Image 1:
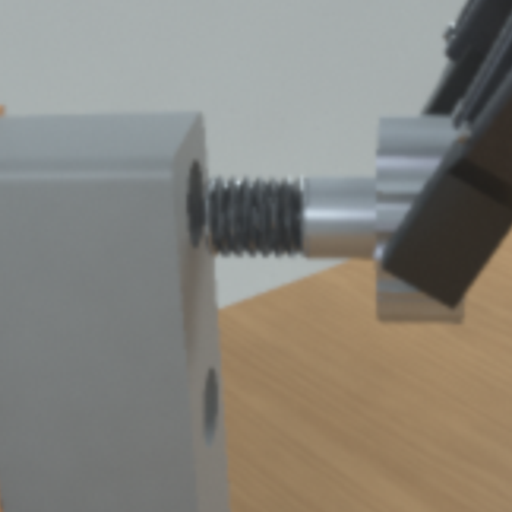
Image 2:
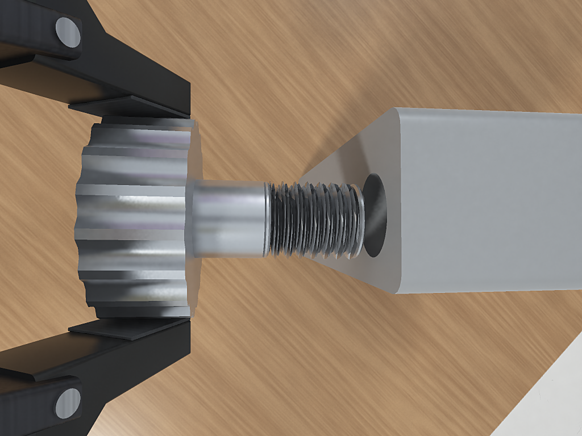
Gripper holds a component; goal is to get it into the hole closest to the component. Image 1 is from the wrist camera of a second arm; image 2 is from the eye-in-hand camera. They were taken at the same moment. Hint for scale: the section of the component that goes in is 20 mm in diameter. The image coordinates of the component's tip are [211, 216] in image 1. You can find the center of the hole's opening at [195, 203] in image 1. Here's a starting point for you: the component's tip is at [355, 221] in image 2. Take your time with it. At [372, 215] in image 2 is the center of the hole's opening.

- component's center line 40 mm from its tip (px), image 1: [378, 218]
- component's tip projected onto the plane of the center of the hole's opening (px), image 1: [198, 216]
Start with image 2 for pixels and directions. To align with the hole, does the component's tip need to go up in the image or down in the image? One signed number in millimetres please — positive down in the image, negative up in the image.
-1.5
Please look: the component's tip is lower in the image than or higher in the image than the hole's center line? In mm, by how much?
lower, 1.5 mm
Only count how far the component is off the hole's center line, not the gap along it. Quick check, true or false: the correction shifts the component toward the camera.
True
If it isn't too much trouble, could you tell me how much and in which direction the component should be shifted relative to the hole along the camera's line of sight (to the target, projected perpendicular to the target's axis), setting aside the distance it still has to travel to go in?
3.8 mm toward the camera
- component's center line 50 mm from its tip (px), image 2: [156, 218]
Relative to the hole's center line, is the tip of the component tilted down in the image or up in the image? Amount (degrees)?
down, 1°
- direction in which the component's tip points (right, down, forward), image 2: [0.99, 0.02, 0.13]
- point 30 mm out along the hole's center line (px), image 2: [252, 214]
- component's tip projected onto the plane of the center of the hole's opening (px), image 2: [367, 221]
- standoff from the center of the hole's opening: 3.2 mm
